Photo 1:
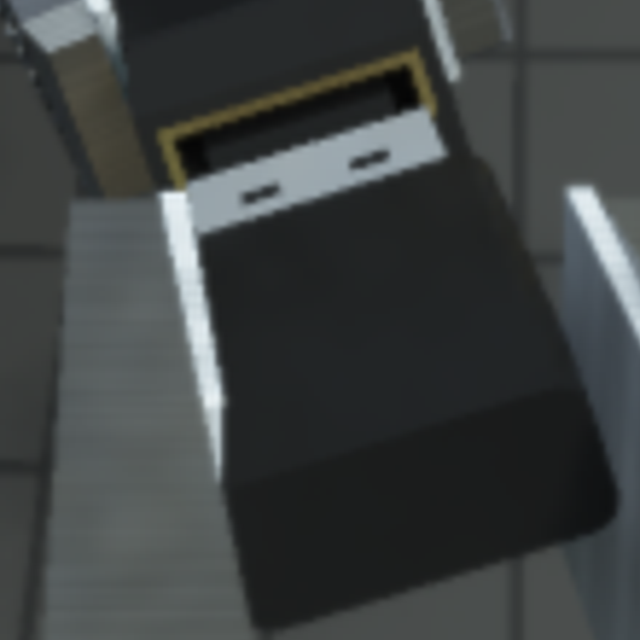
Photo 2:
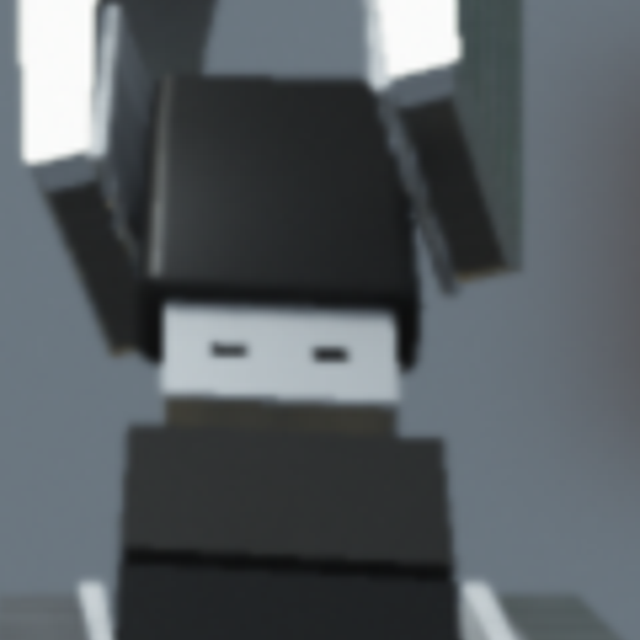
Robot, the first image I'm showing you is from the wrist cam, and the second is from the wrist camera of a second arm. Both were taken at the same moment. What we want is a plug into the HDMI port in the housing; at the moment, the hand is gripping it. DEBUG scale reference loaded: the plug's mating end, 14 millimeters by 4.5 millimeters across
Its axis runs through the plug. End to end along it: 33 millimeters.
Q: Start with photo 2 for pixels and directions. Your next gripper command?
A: It's lined up and straight, so slide it straight in.
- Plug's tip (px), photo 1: (316, 179)
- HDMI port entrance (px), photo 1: (302, 138)
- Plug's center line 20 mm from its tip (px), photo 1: (370, 361)
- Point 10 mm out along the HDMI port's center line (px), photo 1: (325, 217)
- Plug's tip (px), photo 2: (278, 427)
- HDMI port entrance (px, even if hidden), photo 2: (281, 485)
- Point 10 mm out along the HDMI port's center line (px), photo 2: (280, 373)
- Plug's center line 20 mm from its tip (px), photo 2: (276, 227)
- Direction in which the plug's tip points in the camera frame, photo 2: [-0.12, 0.51, -0.85]
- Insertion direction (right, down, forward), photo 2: [-0.12, 0.51, -0.85]
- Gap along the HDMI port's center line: 5.2 mm
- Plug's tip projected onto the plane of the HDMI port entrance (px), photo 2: (279, 487)
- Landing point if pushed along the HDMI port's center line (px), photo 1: (305, 139)
